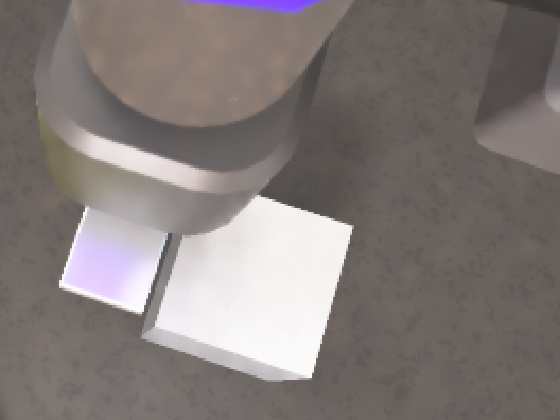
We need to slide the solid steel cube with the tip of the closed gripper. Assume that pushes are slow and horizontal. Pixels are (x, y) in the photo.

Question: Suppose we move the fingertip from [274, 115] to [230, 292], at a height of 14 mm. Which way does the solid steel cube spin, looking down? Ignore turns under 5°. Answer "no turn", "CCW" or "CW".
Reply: no turn
